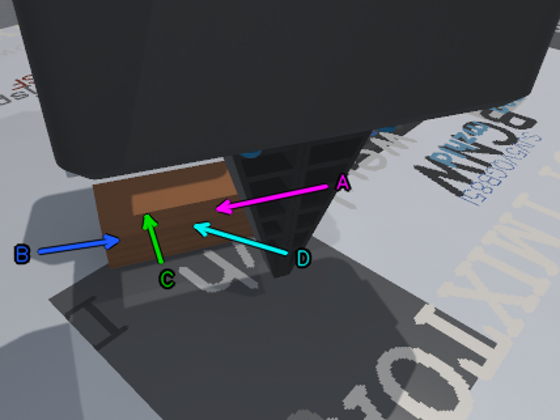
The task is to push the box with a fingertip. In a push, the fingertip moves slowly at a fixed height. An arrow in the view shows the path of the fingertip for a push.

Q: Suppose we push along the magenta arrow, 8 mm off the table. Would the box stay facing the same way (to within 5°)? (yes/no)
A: yes

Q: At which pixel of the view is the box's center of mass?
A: (179, 210)

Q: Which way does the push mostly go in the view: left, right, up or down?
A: left
